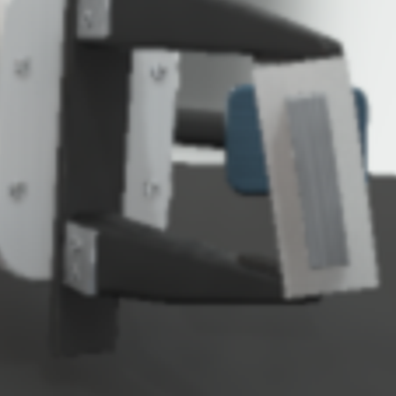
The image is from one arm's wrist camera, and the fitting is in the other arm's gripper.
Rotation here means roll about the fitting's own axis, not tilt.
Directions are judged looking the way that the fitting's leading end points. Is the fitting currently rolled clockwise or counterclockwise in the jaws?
clockwise
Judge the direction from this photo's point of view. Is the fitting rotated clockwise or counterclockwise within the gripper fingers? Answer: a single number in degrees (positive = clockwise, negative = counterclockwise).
-13
